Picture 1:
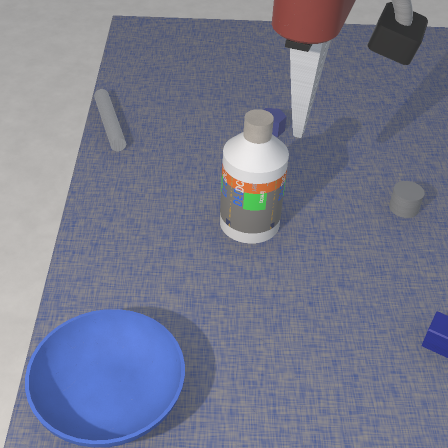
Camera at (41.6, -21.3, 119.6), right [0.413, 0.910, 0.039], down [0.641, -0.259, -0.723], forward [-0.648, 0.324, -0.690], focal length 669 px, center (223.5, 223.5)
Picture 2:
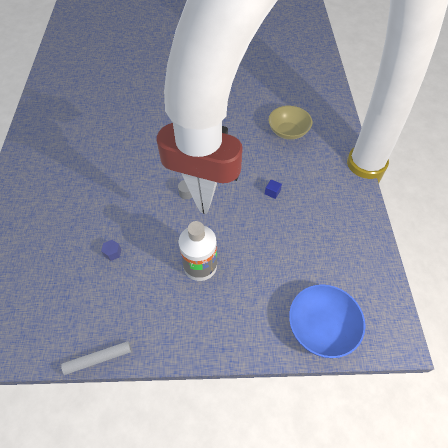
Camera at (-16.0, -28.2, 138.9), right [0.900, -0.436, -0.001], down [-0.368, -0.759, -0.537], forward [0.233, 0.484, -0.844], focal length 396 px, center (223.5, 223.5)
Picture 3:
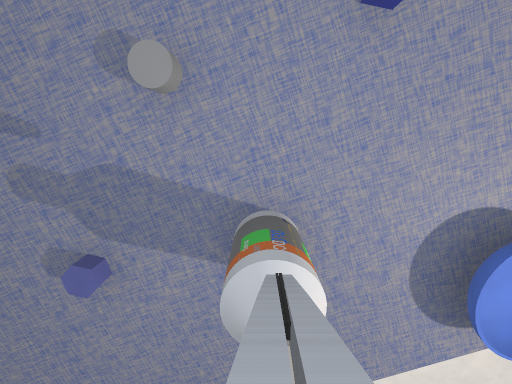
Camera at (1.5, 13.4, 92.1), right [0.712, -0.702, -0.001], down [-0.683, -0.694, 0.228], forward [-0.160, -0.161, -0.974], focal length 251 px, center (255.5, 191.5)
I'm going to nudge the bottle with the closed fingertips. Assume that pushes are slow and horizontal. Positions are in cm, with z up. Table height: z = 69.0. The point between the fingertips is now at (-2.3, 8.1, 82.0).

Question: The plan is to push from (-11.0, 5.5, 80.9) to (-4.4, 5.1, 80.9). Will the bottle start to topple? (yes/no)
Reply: yes
